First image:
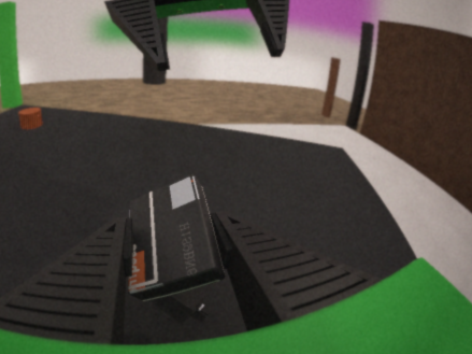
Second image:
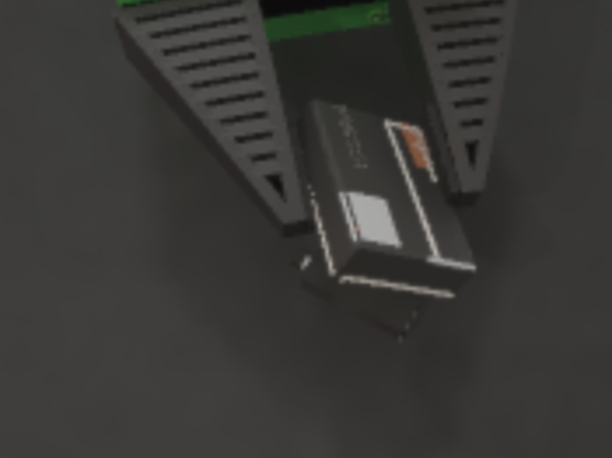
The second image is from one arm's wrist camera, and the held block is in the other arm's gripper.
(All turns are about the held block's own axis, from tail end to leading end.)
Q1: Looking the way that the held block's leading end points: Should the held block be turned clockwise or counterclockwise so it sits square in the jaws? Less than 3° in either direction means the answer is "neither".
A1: clockwise
